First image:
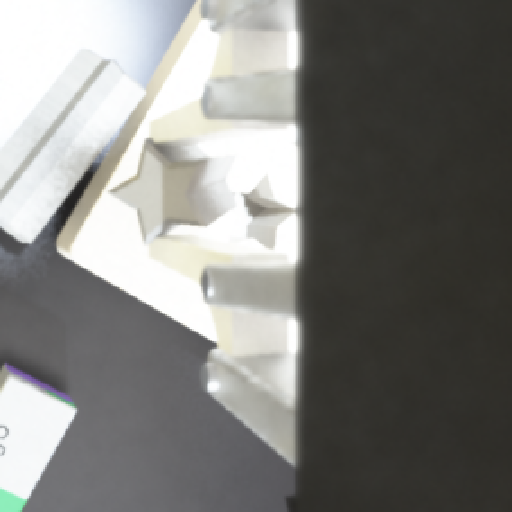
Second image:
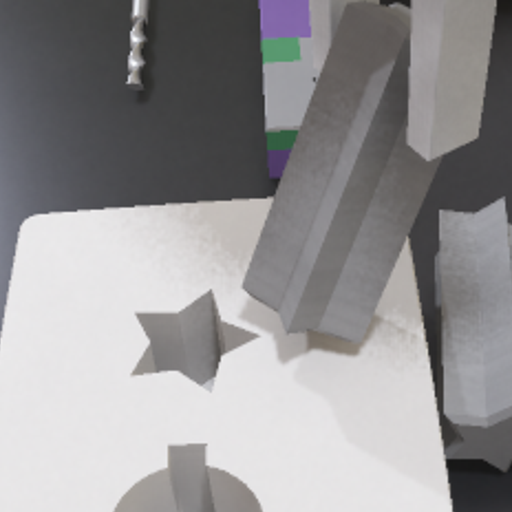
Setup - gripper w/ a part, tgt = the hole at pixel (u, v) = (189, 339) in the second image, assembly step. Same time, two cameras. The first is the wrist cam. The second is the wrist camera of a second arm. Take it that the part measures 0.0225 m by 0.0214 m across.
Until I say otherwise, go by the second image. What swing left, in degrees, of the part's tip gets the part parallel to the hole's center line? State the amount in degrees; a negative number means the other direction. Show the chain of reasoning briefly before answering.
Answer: Tip at [303, 313]
30 mm back along its center line: [366, 159]
If it were straight, that would be at [298, 182]
The difference has a component of 75.0 px right
At about 6.35 px/mm, that's 75.0 / 6.35 = 11.8 mm
Its rear end leans asin(11.8 / 30) = 23° that way, so its tip points left
Final answer: -23
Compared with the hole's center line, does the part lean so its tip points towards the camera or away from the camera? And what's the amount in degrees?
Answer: 17 deg towards
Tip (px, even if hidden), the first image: [203, 179]
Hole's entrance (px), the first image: [258, 214]
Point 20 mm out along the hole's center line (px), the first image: [288, 217]
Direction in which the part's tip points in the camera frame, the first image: [0.19, -0.06, 0.98]
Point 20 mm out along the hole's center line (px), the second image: [176, 260]
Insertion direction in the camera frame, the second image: [0.06, 0.63, 0.77]
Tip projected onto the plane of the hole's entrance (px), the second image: [304, 330]
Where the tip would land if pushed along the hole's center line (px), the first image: [198, 179]
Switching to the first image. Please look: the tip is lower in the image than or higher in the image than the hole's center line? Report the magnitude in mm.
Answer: 9.2 mm higher
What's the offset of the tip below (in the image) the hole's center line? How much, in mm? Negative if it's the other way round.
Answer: -9.2
